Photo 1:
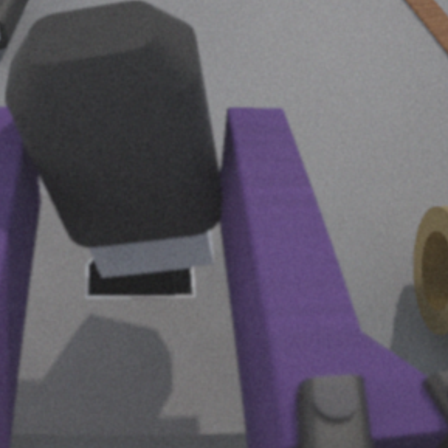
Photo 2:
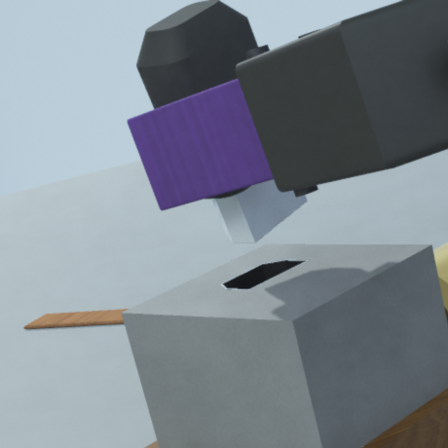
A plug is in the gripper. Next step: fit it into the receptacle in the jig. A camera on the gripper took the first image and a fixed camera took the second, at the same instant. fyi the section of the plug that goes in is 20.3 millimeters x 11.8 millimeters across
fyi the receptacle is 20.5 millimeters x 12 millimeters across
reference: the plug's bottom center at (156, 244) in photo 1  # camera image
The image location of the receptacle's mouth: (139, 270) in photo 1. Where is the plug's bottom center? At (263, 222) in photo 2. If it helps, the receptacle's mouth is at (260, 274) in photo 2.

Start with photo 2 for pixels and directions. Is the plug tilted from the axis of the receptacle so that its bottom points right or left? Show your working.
Bottom at (263, 222)
50 mm back along its center line: (183, 18)
If it were straight, that would be at (212, 6)
The difference has a component of 30.7 px left
At about 4.58 px/mm, that's 30.7 / 4.58 = 6.7 mm
Its tail end leans asin(6.7 / 50) = 8° that way, so its bottom points right
Answer: right
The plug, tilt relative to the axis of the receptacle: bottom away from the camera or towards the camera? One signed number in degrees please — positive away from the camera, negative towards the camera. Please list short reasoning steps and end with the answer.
If it were straight, the plug would be seen about 78° from end-on
It's seen about 70° from end-on
Its tail end leans 78 - 70 = 8° towards the camera, so its bottom points away from the camera
Answer: 8
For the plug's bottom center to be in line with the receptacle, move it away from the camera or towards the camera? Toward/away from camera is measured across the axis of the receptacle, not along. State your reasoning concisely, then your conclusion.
Photo 2: bottom at (263, 222), receptacle at (260, 274)
Photo 1: bottom at (156, 244), receptacle at (139, 270)
Let g be the gap along the axis, d the offset away from photo 2's camera, and s the offset to the right in photo 2
s ≈ 3.6 mm
In photo 2 it looks 11.7 mm out along the axis: 0.97 g + 0.25 d = 11.7
In photo 1 it looks 3.1 mm across the axis (right is positive): 0.69 d + 0.72 s = 3.1
Solving: g = 11.9 mm, d = 0.7 mm
Answer: towards
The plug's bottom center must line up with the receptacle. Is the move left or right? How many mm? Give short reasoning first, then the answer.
Bottom at (263, 222), receptacle at (260, 274)
Gap along the axis ≈ 11.9 mm
Pushed straight in, it lands at (275, 270)
Its miss has a component of 15.2 px right
Scale that way ≈ 4.24 px/mm
Offset = 15.2 / 4.24 = 3.6 mm
Answer: left, 3.6 mm
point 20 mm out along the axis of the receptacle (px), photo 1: (139, 209)
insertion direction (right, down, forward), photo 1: [-0.01, 0.68, 0.73]
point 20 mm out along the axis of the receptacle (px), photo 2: (240, 192)
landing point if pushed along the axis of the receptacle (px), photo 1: (155, 278)
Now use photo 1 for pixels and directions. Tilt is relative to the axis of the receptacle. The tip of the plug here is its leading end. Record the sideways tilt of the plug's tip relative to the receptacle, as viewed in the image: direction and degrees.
Right, 11°
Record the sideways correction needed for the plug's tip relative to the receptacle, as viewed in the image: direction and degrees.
Left, 11°
